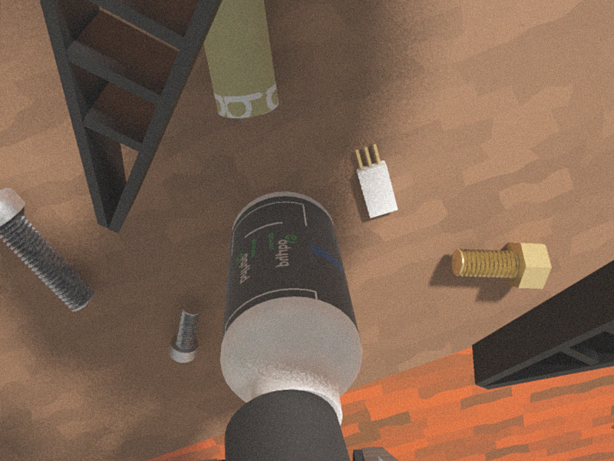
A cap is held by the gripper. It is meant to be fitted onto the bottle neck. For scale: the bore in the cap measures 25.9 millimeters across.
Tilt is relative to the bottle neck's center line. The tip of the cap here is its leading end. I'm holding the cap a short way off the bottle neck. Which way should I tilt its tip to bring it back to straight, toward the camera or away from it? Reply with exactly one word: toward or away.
toward
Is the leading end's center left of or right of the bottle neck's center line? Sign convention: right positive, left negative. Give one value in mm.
-4
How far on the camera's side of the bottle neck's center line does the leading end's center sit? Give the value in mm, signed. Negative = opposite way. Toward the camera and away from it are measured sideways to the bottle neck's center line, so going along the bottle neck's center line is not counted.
+2
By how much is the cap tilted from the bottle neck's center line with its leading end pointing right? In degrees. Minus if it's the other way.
-5.5
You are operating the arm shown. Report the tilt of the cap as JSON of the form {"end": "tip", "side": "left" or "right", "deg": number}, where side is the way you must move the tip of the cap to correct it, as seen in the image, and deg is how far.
{"end": "tip", "side": "right", "deg": 5.5}
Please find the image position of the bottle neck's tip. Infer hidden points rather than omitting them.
(296, 421)
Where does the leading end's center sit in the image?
(282, 433)
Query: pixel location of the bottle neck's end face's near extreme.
(294, 390)
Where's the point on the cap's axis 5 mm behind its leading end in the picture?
(285, 448)
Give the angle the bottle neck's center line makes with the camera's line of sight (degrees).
50.7 degrees
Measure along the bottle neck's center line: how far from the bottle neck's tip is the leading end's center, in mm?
5 mm
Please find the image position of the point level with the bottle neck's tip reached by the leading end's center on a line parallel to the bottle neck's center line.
(281, 417)
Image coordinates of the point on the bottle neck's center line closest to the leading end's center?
(297, 437)
